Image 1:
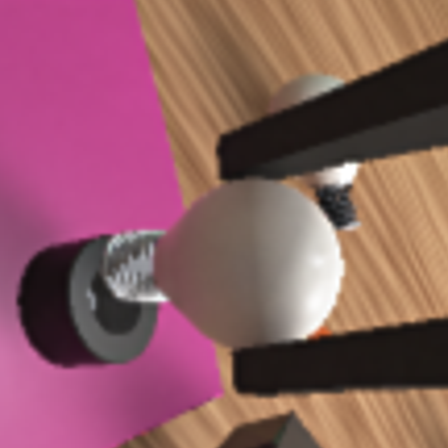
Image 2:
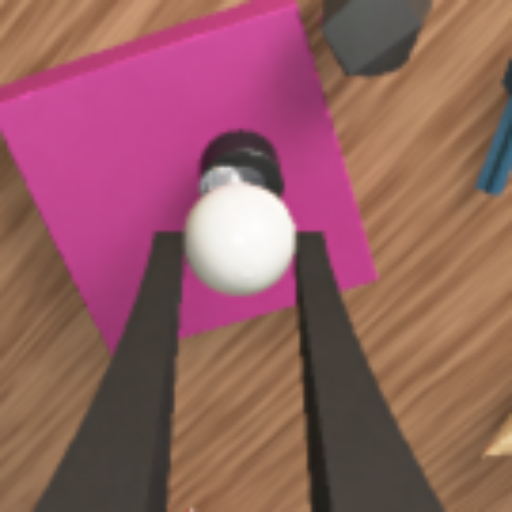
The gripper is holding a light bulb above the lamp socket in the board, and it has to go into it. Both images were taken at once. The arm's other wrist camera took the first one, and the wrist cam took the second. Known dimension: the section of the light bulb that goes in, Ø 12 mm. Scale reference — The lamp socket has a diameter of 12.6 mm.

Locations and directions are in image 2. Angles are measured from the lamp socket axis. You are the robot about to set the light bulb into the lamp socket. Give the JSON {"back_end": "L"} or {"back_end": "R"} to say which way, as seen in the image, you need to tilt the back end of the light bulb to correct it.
{"back_end": "L"}
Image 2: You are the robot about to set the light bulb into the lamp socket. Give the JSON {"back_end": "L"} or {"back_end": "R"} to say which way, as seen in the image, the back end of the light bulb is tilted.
{"back_end": "R"}
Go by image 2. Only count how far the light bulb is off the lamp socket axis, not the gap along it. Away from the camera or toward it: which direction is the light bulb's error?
Toward the camera.
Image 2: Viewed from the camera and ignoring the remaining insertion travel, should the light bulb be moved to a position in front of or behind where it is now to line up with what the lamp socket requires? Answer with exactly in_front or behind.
behind
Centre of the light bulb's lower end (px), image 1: [124, 266]
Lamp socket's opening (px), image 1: [116, 298]
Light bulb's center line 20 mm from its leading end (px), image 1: [216, 265]
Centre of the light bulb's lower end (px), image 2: [221, 186]
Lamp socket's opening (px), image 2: [242, 188]
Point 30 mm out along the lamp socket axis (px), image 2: [250, 248]
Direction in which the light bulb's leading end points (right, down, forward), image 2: [-0.17, -0.47, 0.87]
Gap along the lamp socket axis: 0.7 mm
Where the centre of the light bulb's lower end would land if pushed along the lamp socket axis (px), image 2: [221, 184]
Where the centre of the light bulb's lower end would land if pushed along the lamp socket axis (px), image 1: [121, 266]
